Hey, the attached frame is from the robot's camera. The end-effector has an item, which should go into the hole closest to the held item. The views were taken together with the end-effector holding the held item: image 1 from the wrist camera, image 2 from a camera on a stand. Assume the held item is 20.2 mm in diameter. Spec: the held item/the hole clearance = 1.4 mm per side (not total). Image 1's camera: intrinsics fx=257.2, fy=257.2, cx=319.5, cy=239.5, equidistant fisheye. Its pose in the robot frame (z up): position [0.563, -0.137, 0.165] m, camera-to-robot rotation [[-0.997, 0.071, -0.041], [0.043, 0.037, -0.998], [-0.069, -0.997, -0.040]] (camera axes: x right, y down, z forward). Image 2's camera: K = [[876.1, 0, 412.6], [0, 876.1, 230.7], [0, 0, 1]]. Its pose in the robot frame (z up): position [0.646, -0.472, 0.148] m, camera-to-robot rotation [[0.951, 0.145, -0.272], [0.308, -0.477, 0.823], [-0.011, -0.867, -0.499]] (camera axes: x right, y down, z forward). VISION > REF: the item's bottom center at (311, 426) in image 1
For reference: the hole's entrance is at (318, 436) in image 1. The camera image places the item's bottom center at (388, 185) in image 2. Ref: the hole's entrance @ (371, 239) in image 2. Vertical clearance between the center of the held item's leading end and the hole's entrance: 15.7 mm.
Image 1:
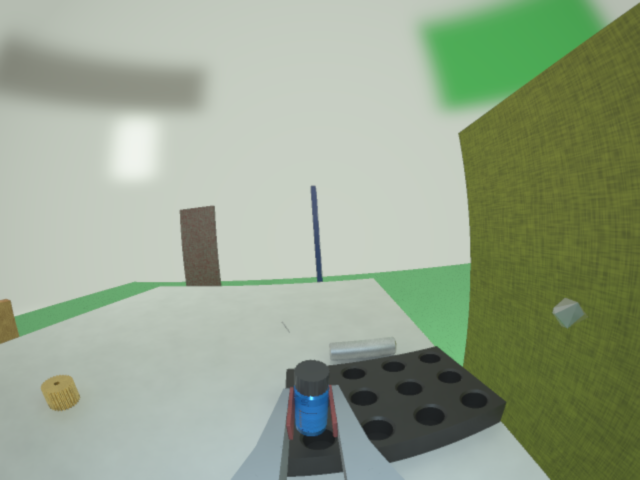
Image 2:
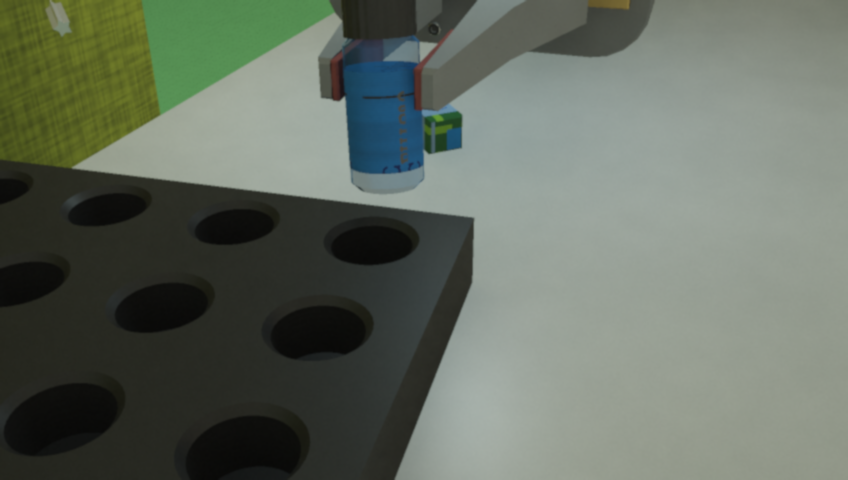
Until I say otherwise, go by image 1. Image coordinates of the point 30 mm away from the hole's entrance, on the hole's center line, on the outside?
(315, 406)

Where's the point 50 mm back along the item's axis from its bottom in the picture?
(311, 373)

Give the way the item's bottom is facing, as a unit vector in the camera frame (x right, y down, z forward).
[-0.03, 0.98, 0.21]

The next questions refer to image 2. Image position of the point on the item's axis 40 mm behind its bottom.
(380, 37)

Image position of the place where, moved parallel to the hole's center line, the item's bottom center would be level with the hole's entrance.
(389, 235)

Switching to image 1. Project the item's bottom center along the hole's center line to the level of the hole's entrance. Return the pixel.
(313, 440)

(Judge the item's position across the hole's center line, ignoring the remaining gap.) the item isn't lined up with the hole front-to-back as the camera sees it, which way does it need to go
back, away from the camera

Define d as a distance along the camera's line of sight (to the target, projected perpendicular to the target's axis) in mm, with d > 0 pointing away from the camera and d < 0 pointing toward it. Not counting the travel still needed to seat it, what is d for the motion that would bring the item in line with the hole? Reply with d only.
3.7

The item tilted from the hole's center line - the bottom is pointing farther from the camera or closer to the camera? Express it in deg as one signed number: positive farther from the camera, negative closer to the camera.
10

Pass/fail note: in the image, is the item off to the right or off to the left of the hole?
Off to the left

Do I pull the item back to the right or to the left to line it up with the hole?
right

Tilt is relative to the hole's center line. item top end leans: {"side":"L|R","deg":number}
{"side":"R","deg":5}

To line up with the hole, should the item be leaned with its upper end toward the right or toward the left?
Its upper end should be leaned toward the left.

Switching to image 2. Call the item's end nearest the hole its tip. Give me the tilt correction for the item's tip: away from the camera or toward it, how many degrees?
Away from the camera, 11°

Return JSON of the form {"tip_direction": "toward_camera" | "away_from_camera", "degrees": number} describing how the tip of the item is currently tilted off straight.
{"tip_direction": "toward_camera", "degrees": 11}
